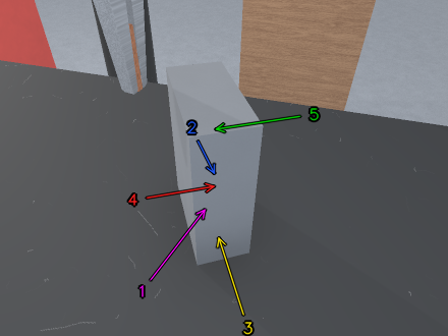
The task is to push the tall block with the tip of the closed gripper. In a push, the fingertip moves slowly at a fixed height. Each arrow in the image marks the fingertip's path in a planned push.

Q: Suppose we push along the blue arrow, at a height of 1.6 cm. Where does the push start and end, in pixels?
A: From [197, 140] to [214, 173]

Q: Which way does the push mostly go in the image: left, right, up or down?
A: down

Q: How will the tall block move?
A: It slides, and turns clockwise by about 5° (seen from above).
